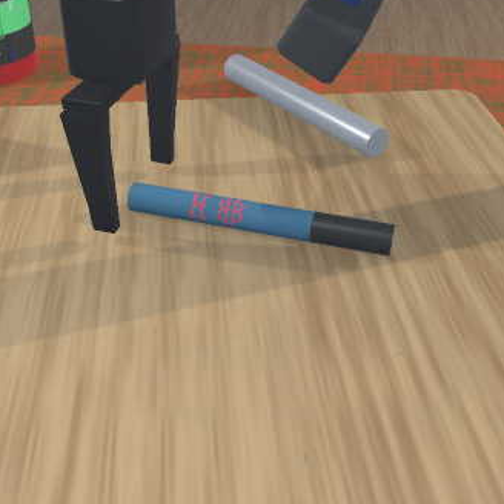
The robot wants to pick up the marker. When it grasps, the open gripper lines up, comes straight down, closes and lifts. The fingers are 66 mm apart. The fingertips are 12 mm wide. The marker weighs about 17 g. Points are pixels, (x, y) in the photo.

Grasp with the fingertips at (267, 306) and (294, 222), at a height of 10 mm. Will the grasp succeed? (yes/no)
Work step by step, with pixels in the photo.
Way in: a finger hits the marker at (283, 209).
Answer: no
